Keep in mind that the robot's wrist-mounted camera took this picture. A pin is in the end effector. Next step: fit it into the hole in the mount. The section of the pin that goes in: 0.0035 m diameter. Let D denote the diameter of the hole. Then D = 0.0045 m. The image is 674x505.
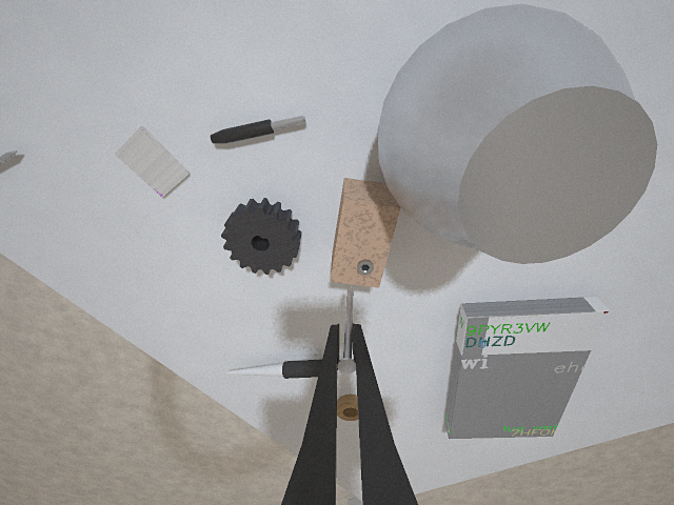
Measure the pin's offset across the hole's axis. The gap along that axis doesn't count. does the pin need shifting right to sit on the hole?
yes
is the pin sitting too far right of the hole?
no
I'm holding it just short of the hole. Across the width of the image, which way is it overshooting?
To the left.
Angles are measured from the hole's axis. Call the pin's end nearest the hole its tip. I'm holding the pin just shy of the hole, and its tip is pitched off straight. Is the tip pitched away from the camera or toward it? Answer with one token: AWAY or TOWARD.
AWAY
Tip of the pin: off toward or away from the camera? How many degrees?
Away, 3.5°
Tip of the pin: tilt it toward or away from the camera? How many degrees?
Toward, 3.5°
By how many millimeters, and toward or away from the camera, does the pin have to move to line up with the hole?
4.9 mm toward the camera.
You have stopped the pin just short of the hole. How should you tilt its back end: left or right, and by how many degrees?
Right, 1.5°
